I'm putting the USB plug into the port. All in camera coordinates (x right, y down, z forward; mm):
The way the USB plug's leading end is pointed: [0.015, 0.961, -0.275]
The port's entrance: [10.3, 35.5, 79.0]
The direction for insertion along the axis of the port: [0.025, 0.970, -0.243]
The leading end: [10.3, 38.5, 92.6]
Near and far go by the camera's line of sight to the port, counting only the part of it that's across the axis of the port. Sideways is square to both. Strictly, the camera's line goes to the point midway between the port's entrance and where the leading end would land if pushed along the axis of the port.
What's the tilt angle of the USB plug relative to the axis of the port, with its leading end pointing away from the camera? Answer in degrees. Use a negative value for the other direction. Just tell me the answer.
-2
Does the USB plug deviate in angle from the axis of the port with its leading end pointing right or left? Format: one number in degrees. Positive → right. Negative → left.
0
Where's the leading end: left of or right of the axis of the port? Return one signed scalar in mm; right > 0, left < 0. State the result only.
-1
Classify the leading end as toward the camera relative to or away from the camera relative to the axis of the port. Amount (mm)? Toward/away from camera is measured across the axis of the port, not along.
Away, 14 mm
